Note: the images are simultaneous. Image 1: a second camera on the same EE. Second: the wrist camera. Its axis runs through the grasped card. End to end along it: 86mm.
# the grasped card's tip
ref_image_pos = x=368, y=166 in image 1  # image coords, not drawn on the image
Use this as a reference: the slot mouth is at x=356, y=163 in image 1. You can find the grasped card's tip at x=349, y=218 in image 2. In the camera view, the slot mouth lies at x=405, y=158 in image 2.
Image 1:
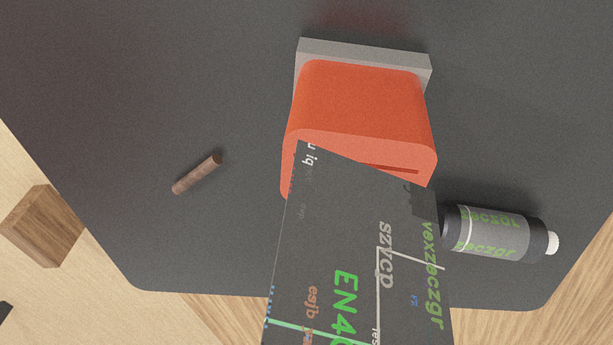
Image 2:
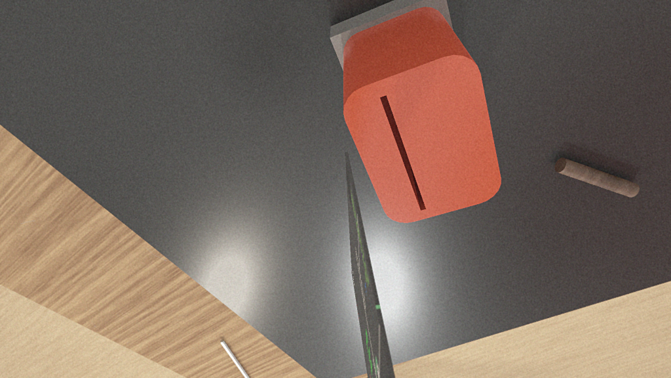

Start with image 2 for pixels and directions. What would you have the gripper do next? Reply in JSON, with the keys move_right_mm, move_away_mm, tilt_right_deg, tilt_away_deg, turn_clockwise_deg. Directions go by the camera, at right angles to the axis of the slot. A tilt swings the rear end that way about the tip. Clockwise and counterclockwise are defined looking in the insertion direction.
{"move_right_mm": 22.5, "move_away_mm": -4.7, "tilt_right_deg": -6, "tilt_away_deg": 1, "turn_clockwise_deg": -18}
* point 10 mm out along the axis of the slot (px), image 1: x=355, y=179
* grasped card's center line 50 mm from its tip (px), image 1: x=367, y=308
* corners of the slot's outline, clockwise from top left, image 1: x=293, y=153, x=419, y=170, x=417, y=174, x=293, y=157
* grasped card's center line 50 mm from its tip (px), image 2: x=372, y=346
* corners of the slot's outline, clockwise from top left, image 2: x=379, y=97, x=386, y=95, x=426, y=209, x=420, y=210
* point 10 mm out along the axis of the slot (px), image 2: x=408, y=173
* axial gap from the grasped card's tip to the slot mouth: 25.8 mm
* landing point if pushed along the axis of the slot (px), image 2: x=348, y=175
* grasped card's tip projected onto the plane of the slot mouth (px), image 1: x=367, y=122
